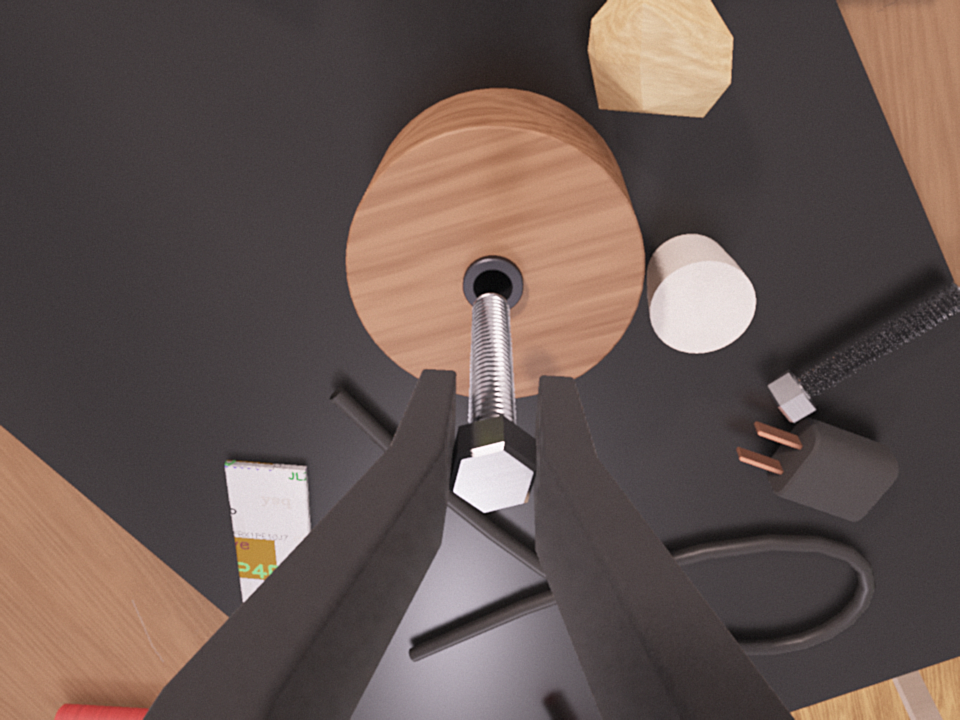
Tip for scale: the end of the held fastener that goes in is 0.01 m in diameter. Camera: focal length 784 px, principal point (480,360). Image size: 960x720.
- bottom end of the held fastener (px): (490,309)
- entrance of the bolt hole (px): (492,287)
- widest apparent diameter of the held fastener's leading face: 37 px
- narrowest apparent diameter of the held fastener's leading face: 32 px
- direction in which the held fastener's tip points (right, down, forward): [0.01, -0.54, 0.84]
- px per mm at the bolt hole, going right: 3.6
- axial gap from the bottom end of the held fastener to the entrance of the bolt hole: 16.9 mm
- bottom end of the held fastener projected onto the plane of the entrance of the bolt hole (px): (493,281)
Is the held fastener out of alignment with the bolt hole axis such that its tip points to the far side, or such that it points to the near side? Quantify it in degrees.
near side, 1 deg
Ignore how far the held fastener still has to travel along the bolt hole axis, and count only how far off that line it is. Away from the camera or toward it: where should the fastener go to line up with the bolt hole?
Away from it
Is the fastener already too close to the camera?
Yes
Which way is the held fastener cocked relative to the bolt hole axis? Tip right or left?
left
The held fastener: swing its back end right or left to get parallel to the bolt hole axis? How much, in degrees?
left, 3 deg
